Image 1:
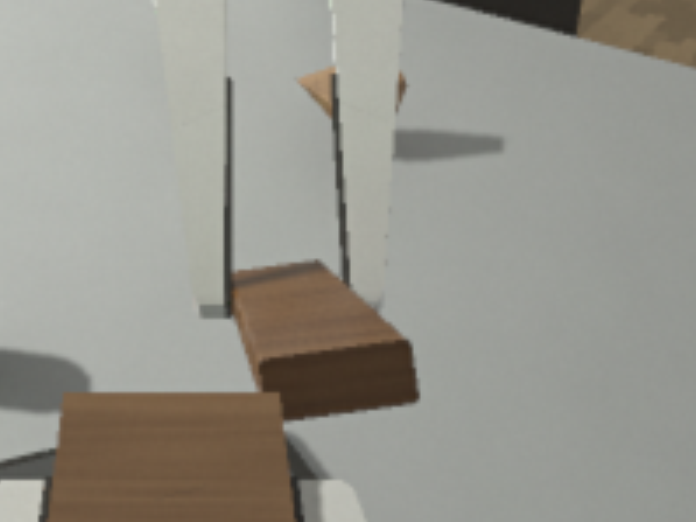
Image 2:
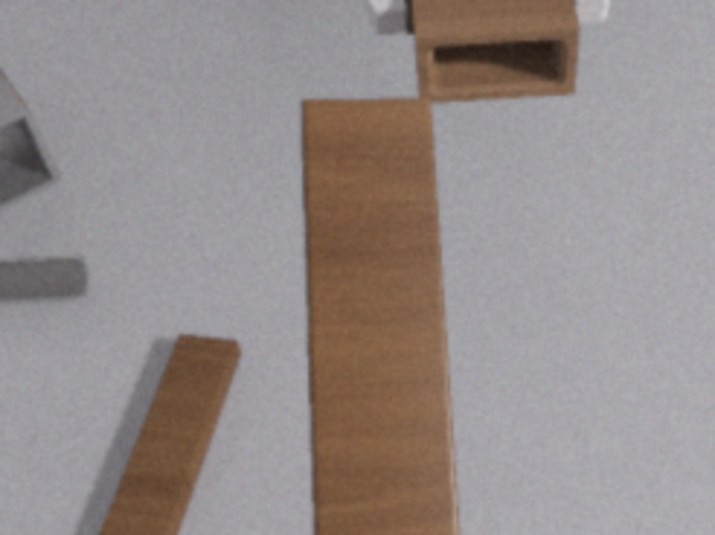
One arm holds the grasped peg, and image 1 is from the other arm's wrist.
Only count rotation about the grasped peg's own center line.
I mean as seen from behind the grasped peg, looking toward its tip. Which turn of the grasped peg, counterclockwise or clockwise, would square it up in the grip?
counterclockwise

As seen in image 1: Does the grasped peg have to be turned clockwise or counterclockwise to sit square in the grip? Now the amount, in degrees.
clockwise, 6°

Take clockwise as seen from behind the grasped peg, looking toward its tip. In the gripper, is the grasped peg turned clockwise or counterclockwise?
clockwise
